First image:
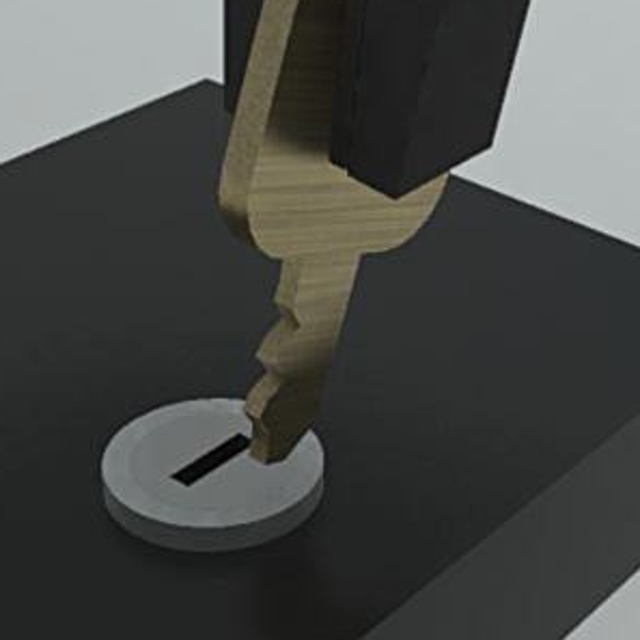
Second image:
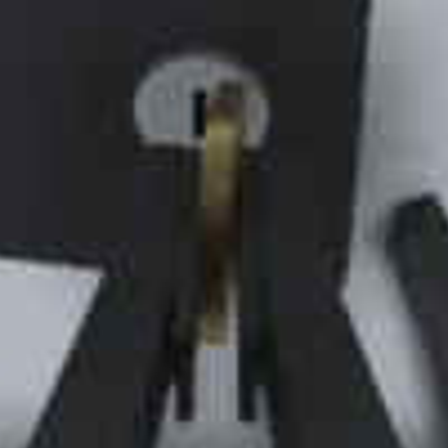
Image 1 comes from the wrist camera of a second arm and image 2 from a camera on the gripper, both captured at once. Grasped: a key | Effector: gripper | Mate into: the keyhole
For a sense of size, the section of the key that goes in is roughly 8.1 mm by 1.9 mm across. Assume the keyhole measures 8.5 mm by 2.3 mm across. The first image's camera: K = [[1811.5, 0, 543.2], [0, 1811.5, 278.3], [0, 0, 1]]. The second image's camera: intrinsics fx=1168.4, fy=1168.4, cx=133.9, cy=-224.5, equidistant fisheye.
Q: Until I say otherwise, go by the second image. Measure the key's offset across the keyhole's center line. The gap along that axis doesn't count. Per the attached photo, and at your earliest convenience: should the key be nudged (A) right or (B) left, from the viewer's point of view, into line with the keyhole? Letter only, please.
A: B

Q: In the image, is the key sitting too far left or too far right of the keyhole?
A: Right

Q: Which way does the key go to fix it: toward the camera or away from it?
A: Away from the camera, 1.0 mm.

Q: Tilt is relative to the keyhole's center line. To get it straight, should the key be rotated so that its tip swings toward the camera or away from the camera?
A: Toward the camera

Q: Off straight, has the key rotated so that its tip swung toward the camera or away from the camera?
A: Away from the camera
